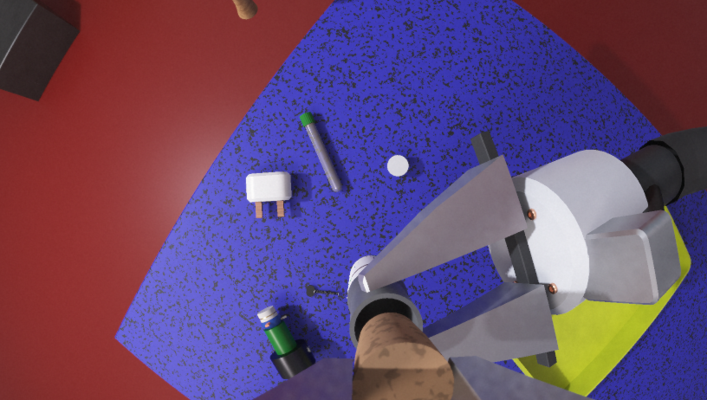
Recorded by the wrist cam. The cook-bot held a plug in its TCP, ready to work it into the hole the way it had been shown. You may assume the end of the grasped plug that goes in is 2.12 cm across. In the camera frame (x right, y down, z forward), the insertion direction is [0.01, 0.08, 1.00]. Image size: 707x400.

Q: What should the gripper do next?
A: It's lined up and straight, so guide it straight in.
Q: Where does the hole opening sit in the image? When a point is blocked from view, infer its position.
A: (386, 328)
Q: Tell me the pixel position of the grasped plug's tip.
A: (389, 341)
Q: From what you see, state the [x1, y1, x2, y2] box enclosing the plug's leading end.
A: [359, 312, 419, 368]
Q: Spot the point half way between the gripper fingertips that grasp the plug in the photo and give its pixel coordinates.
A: (400, 374)
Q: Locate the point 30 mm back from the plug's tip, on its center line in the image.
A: (400, 380)
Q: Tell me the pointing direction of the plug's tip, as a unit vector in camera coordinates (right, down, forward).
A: [0.01, 0.08, 1.00]
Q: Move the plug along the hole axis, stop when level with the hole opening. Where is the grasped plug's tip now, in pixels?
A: (385, 327)
